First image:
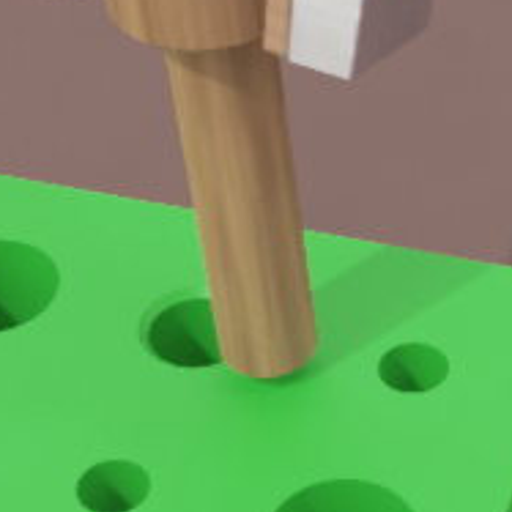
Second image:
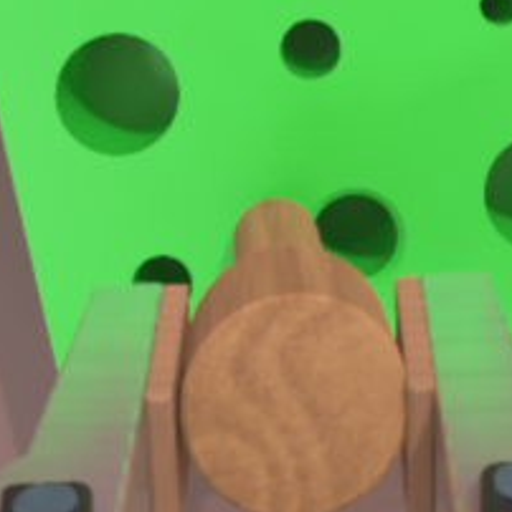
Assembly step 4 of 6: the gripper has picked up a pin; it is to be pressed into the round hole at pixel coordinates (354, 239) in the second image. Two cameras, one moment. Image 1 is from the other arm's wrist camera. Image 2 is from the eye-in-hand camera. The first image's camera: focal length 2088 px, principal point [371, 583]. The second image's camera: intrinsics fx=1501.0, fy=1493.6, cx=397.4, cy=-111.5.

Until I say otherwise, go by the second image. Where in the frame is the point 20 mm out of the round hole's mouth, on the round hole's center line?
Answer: [359, 279]
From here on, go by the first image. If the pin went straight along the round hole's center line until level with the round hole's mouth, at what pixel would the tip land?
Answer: [270, 359]
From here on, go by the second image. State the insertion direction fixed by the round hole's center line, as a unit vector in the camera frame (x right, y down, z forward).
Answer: [-0.06, 0.00, 1.00]
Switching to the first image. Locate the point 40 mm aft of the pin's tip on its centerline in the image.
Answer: [219, 32]
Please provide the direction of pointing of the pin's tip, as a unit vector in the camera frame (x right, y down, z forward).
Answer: [0.08, 0.66, 0.75]
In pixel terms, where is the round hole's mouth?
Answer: [197, 325]
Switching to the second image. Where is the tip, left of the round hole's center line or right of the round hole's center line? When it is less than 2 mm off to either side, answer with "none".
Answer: Left
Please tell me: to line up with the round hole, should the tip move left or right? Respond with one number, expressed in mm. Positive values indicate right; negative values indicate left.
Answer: +10
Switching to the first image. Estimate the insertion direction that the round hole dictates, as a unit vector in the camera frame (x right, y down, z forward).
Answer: [0.04, 0.64, 0.77]
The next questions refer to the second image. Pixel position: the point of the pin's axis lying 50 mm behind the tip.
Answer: [291, 362]
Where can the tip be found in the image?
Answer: [275, 239]
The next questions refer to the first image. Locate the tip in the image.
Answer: [269, 343]
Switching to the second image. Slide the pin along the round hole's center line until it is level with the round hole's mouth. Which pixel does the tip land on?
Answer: [276, 235]
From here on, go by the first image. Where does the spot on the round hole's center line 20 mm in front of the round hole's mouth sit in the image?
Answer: [178, 186]
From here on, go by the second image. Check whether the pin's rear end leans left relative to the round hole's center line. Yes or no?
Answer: No
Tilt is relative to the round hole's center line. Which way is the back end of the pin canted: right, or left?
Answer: It's canted right.
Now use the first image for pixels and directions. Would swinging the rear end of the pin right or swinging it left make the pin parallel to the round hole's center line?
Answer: Right
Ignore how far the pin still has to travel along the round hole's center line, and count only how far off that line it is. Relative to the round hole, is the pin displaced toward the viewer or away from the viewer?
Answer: Toward the viewer
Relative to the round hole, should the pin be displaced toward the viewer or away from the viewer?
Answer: Away from the viewer
